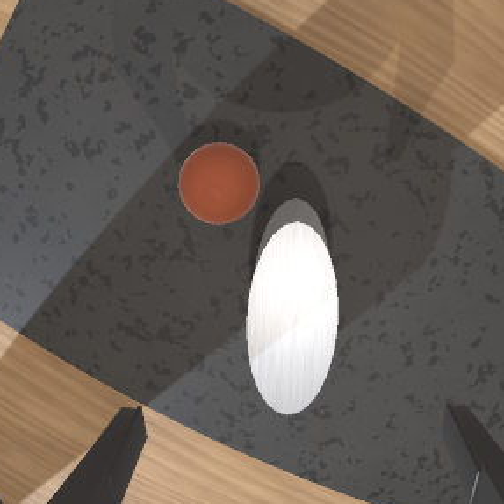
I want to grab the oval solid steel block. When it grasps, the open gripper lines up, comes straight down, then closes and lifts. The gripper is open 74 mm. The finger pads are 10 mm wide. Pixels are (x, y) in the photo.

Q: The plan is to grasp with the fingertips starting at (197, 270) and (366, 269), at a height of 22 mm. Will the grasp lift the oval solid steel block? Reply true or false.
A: true
